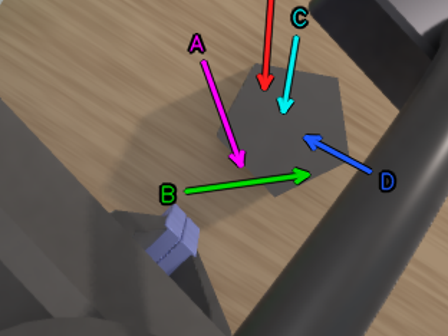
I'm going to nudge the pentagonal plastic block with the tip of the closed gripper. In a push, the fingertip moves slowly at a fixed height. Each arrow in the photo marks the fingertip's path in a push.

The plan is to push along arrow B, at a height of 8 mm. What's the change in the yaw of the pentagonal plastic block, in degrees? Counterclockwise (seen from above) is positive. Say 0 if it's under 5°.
37
